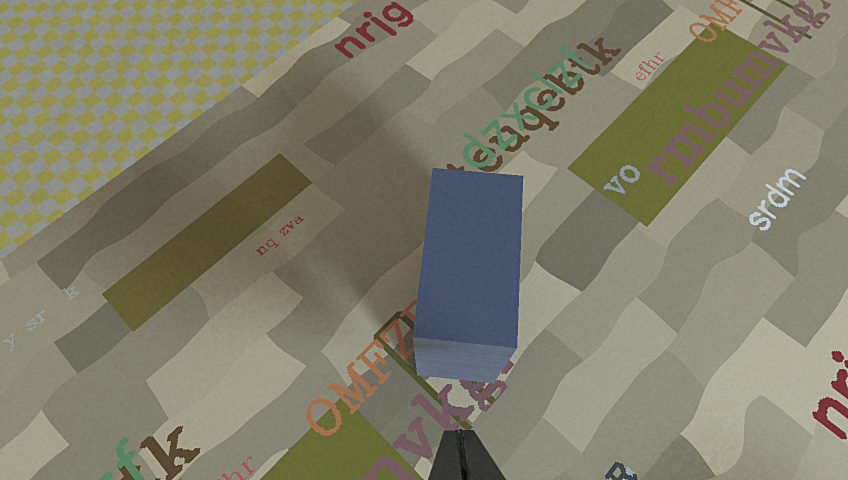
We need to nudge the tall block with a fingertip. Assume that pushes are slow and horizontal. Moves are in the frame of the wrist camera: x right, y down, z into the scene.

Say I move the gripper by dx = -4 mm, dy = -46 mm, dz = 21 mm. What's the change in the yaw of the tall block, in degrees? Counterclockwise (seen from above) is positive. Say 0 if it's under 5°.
-7
